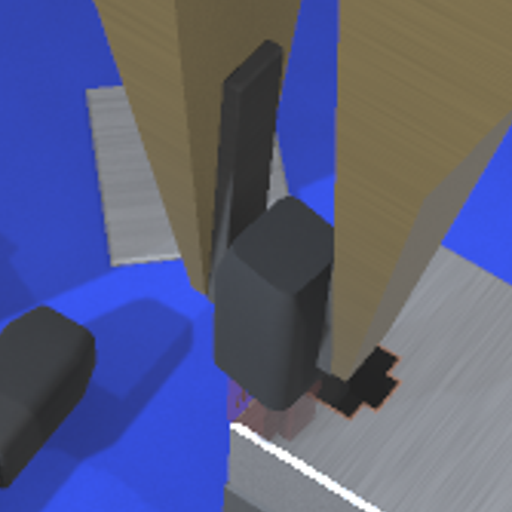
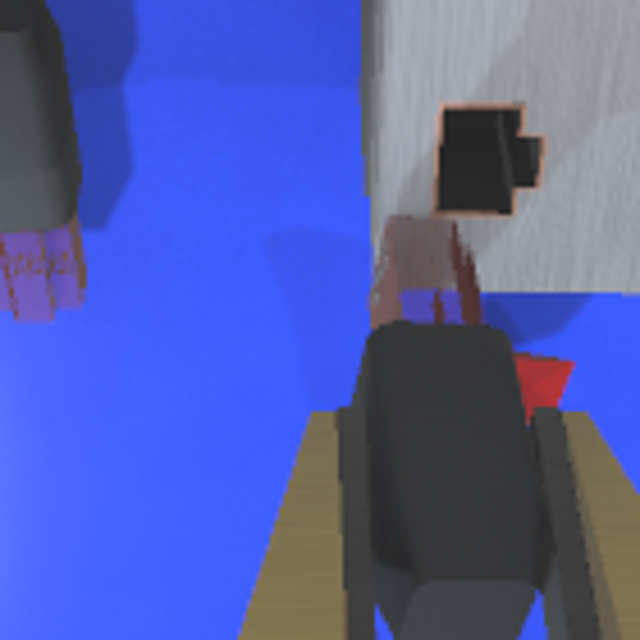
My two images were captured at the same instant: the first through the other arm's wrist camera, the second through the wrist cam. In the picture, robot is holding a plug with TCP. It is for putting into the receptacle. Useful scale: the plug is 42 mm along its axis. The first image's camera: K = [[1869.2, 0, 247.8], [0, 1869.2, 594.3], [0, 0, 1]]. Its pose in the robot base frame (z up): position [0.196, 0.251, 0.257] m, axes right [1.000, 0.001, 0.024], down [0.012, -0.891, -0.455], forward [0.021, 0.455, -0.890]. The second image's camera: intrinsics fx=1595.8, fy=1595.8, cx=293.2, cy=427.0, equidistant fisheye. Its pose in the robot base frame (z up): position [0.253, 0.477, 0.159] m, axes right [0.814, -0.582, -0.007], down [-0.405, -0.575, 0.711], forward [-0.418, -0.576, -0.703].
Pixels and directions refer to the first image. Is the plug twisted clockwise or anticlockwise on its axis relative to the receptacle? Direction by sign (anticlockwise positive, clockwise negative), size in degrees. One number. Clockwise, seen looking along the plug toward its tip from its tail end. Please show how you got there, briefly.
Across its tip, its midline runs from (249, 386) to (296, 426)
Matched to the receptacle, that would run from (246, 389) to (298, 423)
So it's rolled about 7° clockwise
So: -7
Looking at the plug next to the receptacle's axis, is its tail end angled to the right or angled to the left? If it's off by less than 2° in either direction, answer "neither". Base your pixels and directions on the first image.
neither
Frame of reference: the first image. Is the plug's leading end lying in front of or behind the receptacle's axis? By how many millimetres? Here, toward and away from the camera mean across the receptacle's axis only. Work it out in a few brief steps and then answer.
The first image: tip at (272, 406), receptacle at (353, 375)
The second image: tip at (410, 258), receptacle at (477, 161)
Let g be the gap along the axis, d the offset away from the first image's camera, and s the offset to the right in the first image
s ≈ -10.7 mm
In the first image it looks -5.6 mm out along the axis: 0.56 g + 0.83 d + 0.03 s = -5.6
In the second image it looks 8.5 mm out along the axis: 0.59 g - 0.76 d - 0.27 s = 8.5
Solving: g = 0.7 mm, d = -6.8 mm
So: 6.8 mm in front
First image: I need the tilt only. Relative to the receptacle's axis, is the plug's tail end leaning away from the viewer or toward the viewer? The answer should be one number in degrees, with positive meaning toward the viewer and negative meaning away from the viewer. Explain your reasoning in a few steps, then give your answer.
Tip at (272, 406)
30 mm back along its center line: (283, 295)
If it were straight, that would be at (281, 274)
The difference has a component of 20.1 px toward the viewer
At about 6.61 px/mm, that's 20.1 / 6.61 = 3.0 mm
Its tail end leans asin(3.0 / 30) = 6° that way, so its tip points away from the viewer
So: 6
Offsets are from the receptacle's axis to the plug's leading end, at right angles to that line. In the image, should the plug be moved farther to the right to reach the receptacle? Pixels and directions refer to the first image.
Yes
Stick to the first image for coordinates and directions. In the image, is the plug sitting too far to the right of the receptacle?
No
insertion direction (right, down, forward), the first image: [-0.02, 0.45, 0.89]
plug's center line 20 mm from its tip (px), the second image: (435, 414)
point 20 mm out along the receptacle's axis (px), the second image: (496, 300)
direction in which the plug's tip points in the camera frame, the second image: [-0.06, -0.76, 0.64]
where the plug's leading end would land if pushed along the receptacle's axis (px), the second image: (410, 254)
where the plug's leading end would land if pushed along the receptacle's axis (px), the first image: (272, 409)
